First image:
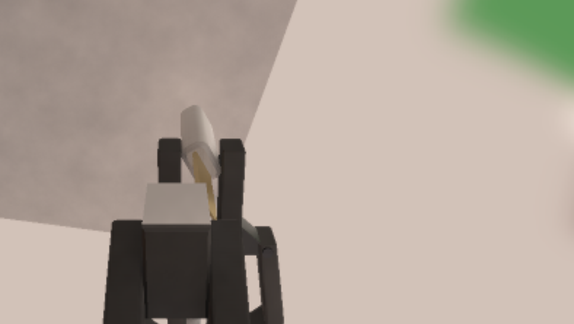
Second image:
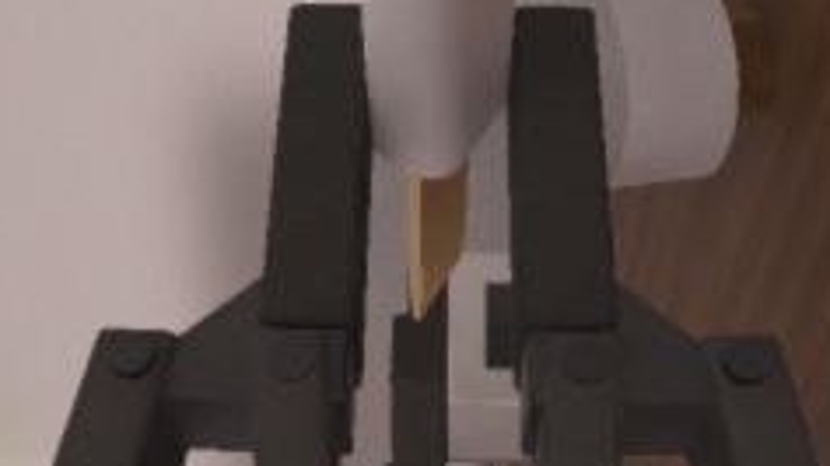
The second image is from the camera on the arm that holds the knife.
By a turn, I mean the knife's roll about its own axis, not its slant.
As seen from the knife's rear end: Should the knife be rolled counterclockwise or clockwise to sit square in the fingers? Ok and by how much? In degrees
29° counterclockwise
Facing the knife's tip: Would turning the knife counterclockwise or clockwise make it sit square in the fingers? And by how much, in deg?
29° clockwise
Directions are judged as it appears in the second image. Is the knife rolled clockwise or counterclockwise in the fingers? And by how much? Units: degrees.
29° clockwise
